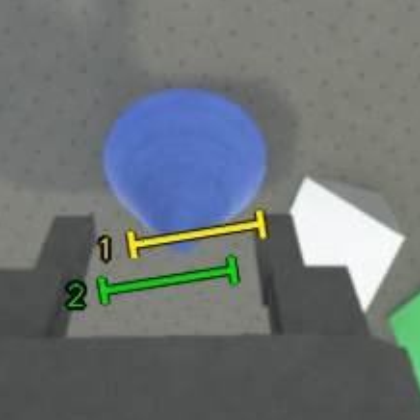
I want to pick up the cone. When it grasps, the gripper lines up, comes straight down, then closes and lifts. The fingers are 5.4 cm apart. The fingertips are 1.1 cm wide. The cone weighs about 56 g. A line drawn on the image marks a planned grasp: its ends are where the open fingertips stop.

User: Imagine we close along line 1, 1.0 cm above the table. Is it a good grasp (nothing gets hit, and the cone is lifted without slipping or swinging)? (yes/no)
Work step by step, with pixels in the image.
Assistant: Open fingertips: [132, 244] and [261, 223]
Way in: clear.
The fingers overlap it by 0.7 cm from their tips.
They only catch its edge, so the first finger pushes it aside.
Answer: no
